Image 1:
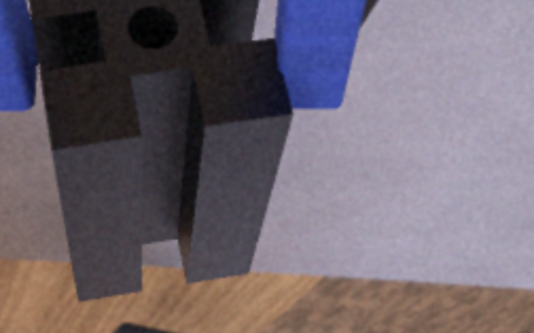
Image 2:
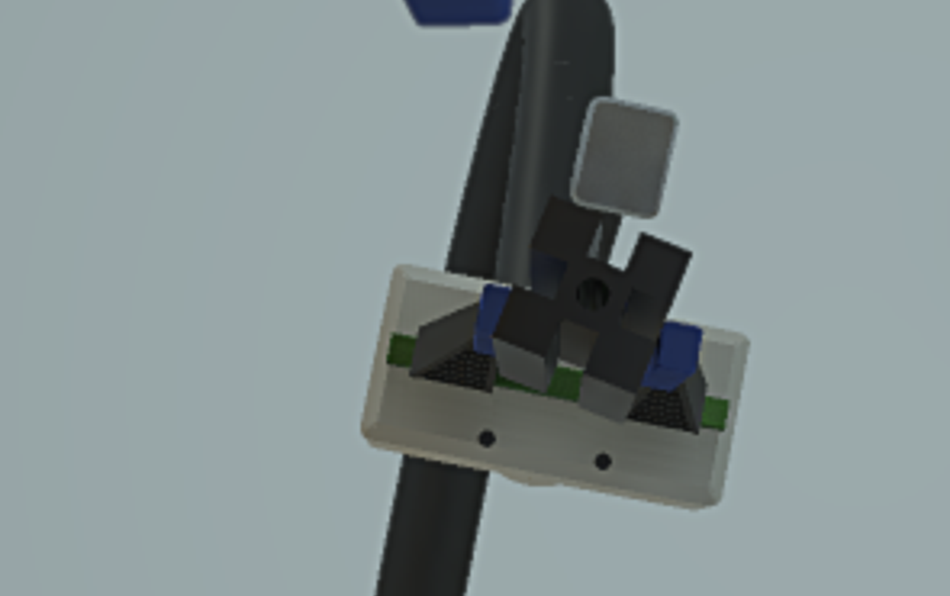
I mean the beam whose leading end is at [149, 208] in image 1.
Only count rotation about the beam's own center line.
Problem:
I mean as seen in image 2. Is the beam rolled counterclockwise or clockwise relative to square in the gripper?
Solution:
Clockwise

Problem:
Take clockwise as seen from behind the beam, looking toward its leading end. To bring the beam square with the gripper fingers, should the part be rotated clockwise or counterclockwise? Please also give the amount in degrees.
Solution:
11 degrees clockwise

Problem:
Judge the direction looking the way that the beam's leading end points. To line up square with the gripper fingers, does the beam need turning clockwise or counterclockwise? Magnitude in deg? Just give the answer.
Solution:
11 degrees clockwise

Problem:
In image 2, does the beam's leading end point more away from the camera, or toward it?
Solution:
Toward

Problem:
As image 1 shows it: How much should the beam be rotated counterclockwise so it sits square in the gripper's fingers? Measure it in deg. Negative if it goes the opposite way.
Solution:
-11
